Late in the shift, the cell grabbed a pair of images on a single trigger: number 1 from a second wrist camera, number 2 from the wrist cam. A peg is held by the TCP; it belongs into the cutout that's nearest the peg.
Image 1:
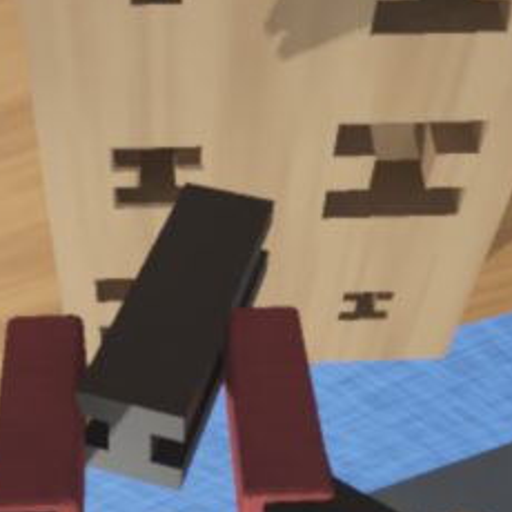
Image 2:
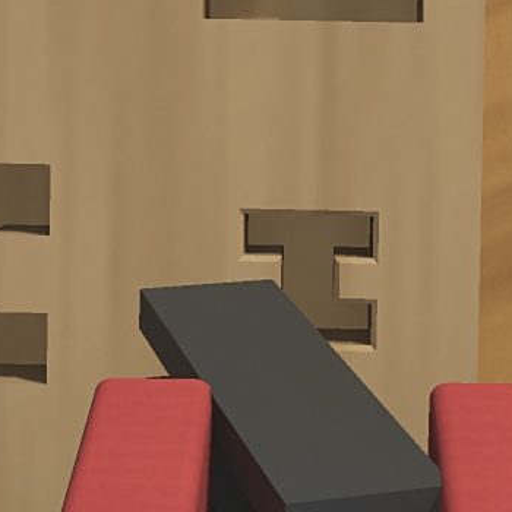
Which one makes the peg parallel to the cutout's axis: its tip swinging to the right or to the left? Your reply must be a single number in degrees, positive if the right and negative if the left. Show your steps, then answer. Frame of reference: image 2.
Tip at (204, 347)
30 mm back along its center line: (307, 492)
If it were straight, that would be at (179, 406)
The difference has a component of 126.2 px to the right
At about 12.61 px/mm, that's 126.2 / 12.61 = 10.0 mm
Its tail end leans asin(10.0 / 30) = 19° that way, so its tip points to the left
=> 19

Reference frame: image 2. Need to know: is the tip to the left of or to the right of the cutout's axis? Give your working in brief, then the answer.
Tip at (204, 347), cutout at (307, 280)
Gap along the axis ≈ 13.8 mm
Pushed straight in, it lands at (213, 327)
Its miss has a component of 94.2 px to the left
Scale that way ≈ 9.69 px/mm
Offset = 94.2 / 9.69 = 9.7 mm
=> Left

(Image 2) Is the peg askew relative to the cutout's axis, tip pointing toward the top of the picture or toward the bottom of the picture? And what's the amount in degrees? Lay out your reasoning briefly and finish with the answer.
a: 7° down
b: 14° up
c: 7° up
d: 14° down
Tip at (204, 347)
30 mm back along its center line: (307, 492)
If it were straight, that would be at (179, 406)
The difference has a component of 93.7 px toward the bottom of the picture
At about 12.6 px/mm, that's 93.7 / 12.6 = 7.4 mm
Its tail end leans asin(7.4 / 30) = 14° that way, so its tip points toward the top of the picture
=> b

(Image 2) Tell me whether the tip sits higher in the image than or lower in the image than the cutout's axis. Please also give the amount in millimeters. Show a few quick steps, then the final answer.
Tip at (204, 347), cutout at (307, 280)
Gap along the axis ≈ 13.8 mm
Pushed straight in, it lands at (213, 327)
Its miss has a component of 47.4 px toward the bottom of the picture
Scale that way ≈ 9.68 px/mm
Offset = 47.4 / 9.68 = 4.9 mm
=> 4.9 mm lower
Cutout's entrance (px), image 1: (158, 178)
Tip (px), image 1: (227, 227)
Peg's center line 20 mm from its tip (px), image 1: (186, 316)
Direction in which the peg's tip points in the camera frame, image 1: [0.29, -0.63, 0.72]
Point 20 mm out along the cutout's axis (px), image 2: (305, 305)
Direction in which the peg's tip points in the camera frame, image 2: [-0.32, -0.25, 0.91]
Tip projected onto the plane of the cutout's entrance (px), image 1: (221, 155)
